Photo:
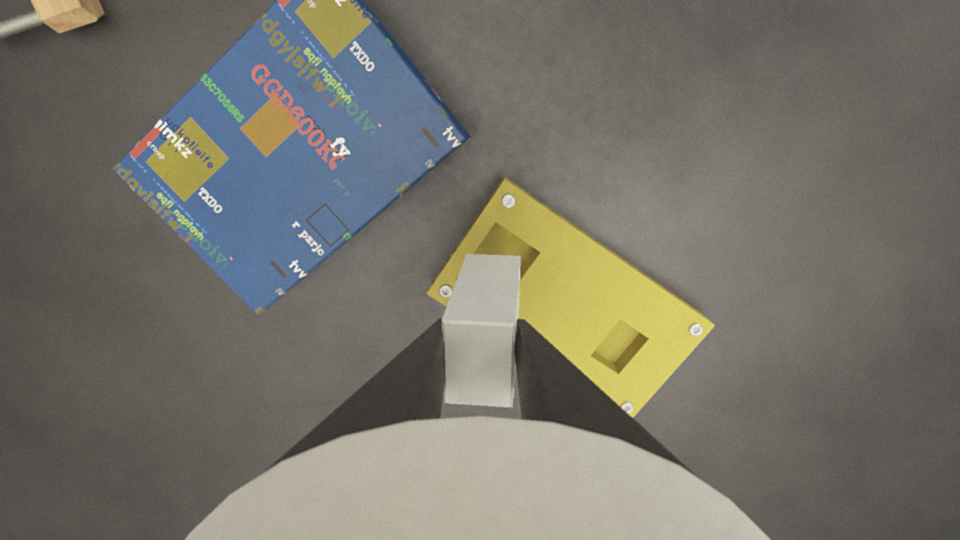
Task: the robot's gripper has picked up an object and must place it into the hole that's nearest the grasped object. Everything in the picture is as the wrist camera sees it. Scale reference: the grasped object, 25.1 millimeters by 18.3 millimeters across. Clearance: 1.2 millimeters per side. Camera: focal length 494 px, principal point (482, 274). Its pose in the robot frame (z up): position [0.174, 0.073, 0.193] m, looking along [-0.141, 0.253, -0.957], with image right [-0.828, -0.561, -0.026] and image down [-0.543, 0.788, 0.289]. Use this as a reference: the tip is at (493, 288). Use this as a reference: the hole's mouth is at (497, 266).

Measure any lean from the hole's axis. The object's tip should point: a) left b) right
a
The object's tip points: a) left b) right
b
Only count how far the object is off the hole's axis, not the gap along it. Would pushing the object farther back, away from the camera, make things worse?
Yes
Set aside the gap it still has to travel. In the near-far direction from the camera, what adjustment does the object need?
Move it nearer the camera.
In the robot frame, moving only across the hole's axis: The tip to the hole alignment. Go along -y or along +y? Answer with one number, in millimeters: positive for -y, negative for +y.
+3
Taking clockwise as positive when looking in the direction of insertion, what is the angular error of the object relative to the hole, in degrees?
-34°
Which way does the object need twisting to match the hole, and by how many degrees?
Clockwise, 34°
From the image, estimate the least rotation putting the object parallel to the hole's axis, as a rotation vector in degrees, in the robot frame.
[7, 0, 0]
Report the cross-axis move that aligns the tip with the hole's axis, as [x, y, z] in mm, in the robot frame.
[0.4, -3.3, 0.0]
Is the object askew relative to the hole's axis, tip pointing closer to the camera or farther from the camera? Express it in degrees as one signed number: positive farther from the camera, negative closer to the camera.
-5
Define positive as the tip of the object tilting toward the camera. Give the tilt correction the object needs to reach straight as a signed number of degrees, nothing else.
-5
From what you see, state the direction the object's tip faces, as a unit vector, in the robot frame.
[-0.01, -0.12, -0.99]
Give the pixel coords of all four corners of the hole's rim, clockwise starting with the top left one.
(495, 221), (540, 252), (499, 308), (454, 280)
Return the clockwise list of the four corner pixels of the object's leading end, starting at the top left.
(468, 255), (518, 257), (516, 319), (469, 317)
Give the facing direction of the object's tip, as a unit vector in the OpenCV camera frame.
[0.10, -0.38, 0.92]
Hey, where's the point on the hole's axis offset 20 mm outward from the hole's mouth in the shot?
(497, 282)
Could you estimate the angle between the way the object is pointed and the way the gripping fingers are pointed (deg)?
9 deg
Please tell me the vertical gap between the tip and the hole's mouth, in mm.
18 mm
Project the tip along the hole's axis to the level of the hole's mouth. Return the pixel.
(493, 273)
